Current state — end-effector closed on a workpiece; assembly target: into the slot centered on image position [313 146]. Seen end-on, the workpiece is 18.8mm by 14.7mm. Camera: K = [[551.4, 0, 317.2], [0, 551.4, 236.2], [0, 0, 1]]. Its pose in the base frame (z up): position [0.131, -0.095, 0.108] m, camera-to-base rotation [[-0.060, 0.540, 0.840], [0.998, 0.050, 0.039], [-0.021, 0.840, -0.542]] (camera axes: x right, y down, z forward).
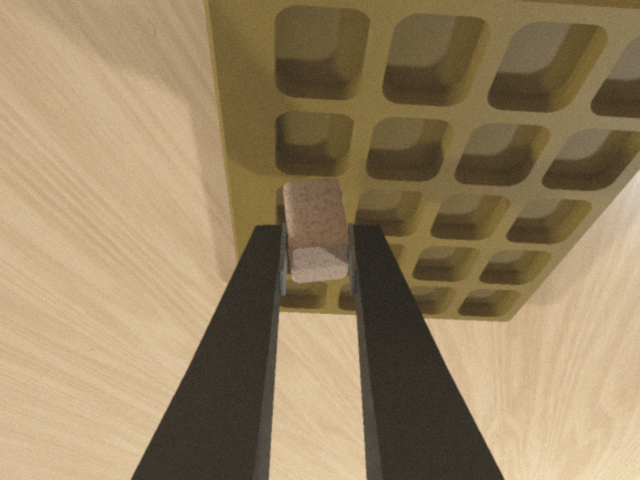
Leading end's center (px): (311, 199)

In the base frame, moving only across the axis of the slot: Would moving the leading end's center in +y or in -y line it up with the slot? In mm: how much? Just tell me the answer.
0.2 mm -y

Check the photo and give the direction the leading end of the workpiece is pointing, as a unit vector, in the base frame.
[0.00, -0.14, -0.99]

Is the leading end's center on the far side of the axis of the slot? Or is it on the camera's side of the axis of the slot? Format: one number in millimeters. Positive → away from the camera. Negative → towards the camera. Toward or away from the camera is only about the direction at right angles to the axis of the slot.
12.1

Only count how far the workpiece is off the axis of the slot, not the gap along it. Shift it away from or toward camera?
Toward

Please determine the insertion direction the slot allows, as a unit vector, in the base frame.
[0.00, 0.00, -1.00]
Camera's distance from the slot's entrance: 14.6 cm
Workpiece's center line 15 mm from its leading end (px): (317, 246)

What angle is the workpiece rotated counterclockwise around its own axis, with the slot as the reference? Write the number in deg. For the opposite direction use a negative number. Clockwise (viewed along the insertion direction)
3.6

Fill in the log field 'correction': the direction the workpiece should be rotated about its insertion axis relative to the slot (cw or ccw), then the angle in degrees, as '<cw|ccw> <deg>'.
cw 3.6
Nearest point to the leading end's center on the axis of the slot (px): (313, 171)
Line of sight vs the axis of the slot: 47.9°
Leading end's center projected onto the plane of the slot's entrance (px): (312, 175)
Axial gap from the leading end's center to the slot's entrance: 8.3 mm

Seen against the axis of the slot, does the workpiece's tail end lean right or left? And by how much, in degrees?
7.8° right

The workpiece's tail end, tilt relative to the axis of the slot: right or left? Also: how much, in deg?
7.8° right
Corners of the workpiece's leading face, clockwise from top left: (285, 182), (336, 177), (335, 215), (288, 220)

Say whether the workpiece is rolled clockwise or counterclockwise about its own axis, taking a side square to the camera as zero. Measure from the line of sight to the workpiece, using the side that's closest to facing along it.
Clockwise
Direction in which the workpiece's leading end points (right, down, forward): [-0.12, -0.84, 0.54]
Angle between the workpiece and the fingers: 20.8°
